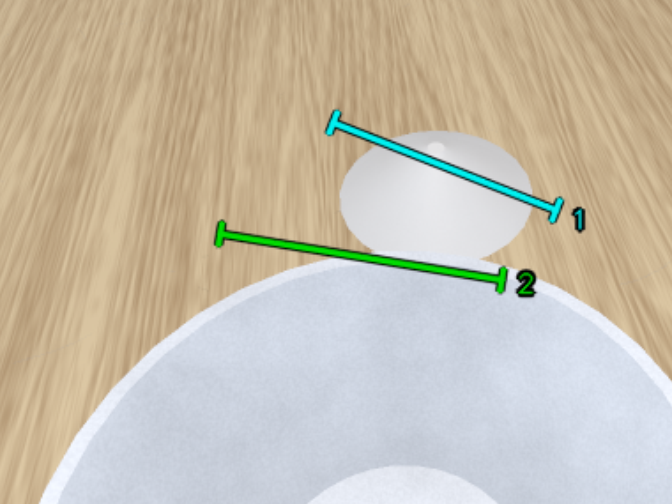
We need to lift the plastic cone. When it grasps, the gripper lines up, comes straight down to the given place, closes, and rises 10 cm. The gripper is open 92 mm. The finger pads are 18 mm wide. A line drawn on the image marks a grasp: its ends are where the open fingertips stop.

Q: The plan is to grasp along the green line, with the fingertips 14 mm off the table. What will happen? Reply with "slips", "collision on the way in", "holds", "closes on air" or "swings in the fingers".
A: closes on air
